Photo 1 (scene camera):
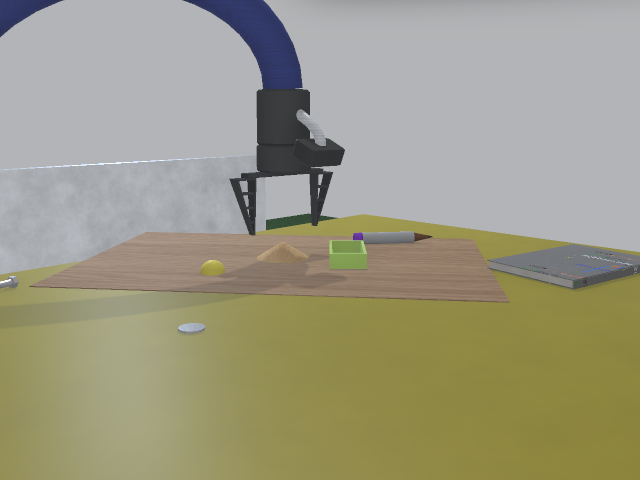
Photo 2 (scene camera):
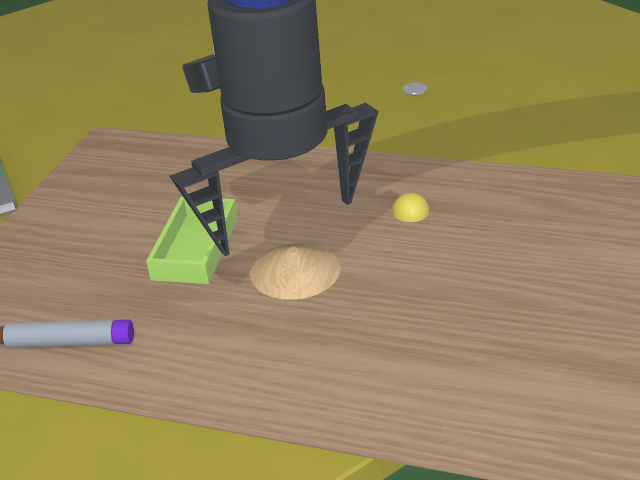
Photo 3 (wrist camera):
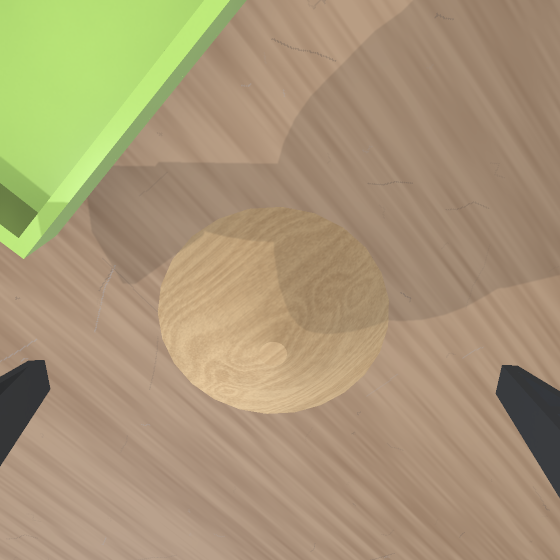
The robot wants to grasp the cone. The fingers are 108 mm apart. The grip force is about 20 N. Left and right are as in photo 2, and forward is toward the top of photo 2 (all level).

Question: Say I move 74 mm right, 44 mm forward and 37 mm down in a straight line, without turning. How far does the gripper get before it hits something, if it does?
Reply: About 54 mm
